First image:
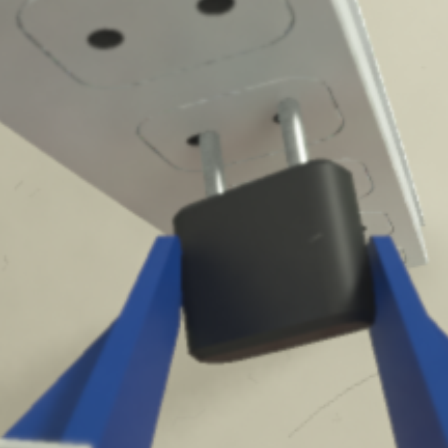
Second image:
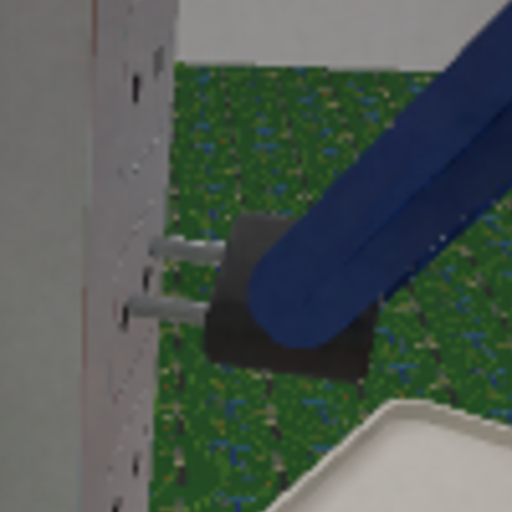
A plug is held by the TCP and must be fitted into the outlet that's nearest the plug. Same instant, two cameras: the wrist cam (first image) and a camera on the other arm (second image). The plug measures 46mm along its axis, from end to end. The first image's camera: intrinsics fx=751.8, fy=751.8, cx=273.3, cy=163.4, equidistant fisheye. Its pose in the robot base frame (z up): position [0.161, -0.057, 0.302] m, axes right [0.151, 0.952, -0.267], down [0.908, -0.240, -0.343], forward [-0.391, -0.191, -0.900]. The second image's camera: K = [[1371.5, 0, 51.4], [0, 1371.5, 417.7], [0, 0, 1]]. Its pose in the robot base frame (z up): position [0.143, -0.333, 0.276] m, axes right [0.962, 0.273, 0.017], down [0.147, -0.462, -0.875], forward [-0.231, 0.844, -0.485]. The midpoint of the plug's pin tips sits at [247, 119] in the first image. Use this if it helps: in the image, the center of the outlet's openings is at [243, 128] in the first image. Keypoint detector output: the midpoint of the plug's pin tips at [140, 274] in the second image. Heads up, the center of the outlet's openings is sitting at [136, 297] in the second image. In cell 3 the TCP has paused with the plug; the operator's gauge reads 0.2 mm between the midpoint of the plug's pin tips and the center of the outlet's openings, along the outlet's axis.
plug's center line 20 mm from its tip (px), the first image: [261, 211]
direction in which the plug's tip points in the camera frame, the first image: [-0.15, -0.91, 0.39]
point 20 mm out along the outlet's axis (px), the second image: [237, 310]
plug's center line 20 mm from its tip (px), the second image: [241, 287]
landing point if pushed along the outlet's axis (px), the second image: [139, 274]
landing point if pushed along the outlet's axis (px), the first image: [247, 118]
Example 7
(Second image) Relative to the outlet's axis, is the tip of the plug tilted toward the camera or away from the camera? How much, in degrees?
0°
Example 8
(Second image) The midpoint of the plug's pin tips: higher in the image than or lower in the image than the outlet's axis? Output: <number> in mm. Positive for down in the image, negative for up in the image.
-4.5
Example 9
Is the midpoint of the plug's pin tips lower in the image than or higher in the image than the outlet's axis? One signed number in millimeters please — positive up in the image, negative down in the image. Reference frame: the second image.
4.5
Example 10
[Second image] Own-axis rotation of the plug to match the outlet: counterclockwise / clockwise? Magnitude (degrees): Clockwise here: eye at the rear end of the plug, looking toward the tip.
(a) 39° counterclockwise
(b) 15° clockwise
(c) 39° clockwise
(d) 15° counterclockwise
b
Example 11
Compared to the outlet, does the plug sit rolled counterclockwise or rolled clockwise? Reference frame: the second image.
counterclockwise
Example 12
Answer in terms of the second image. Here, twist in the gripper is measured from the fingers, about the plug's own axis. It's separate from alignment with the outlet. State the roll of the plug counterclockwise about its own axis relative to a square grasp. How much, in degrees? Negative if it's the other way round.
30
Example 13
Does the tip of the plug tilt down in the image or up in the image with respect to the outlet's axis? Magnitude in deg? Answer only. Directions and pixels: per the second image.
0°
